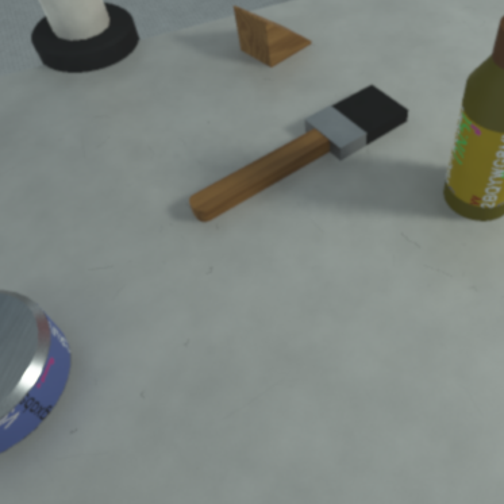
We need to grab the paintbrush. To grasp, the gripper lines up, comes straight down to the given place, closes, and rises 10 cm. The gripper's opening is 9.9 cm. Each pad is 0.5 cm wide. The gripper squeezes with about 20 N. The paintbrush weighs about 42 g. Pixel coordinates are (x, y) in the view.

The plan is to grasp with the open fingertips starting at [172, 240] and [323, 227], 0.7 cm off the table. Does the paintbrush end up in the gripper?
No
